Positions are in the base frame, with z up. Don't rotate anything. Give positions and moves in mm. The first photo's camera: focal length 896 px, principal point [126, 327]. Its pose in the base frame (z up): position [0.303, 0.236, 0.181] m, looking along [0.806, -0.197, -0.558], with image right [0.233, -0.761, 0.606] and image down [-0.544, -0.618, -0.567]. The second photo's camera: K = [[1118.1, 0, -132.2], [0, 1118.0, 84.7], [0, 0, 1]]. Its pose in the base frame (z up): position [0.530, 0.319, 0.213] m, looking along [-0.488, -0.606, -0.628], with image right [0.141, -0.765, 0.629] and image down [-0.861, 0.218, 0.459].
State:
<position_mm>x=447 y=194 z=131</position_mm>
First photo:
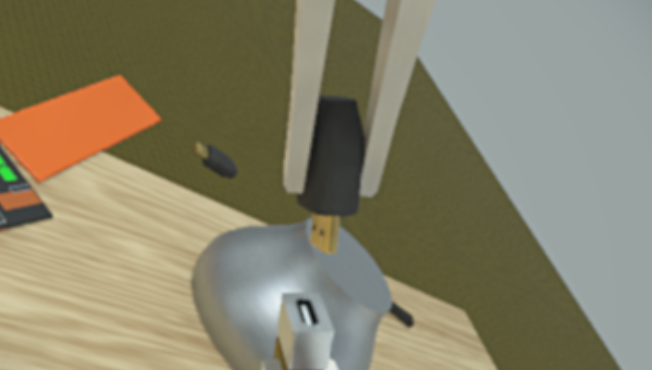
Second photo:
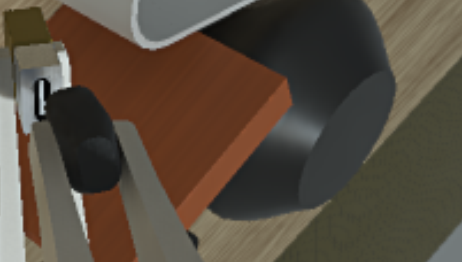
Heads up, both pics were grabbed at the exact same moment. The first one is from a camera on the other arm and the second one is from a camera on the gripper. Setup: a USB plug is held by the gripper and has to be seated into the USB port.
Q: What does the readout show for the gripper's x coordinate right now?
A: 447 mm
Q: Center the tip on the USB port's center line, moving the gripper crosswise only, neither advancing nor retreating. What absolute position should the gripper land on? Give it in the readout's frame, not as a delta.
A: x=443 y=195 z=130
